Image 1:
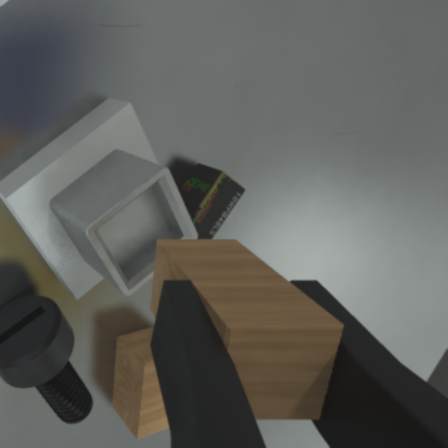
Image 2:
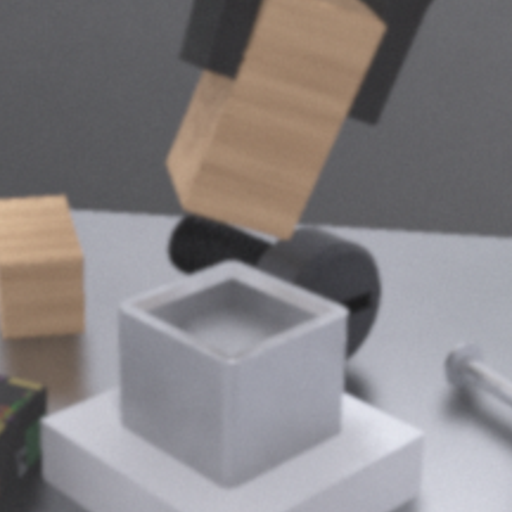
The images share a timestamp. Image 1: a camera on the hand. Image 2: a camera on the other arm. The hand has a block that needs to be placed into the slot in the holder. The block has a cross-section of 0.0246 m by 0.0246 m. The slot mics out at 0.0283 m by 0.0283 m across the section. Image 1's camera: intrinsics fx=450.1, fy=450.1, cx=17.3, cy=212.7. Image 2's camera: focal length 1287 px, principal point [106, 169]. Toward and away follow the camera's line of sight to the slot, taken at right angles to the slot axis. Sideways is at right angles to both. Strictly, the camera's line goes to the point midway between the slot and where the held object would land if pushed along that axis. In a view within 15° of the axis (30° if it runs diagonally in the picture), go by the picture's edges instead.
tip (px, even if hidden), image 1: [190, 273]
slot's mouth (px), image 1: [145, 235]
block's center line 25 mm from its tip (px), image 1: [224, 314]
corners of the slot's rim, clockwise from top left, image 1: [99, 231], [161, 182], [187, 237], [131, 284]
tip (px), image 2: [224, 203]
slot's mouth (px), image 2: [231, 306]
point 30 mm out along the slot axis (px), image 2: [233, 180]
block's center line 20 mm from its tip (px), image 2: [259, 121]
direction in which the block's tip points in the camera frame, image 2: [-0.34, 0.88, 0.33]
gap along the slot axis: 23.3 mm
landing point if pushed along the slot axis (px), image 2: [223, 299]
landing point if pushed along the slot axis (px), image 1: [146, 245]
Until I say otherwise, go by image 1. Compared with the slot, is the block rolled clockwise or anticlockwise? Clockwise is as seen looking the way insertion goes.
clockwise
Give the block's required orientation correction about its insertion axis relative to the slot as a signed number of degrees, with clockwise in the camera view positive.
-33°
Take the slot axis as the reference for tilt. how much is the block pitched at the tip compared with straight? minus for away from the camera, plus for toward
-19°
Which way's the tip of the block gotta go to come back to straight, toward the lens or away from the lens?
Toward
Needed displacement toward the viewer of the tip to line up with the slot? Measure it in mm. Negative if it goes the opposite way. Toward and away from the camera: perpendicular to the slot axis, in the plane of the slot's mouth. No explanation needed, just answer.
3.2
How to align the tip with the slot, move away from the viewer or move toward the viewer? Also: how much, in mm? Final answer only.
3.2 mm toward
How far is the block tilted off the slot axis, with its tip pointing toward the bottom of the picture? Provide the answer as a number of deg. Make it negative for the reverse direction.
-9
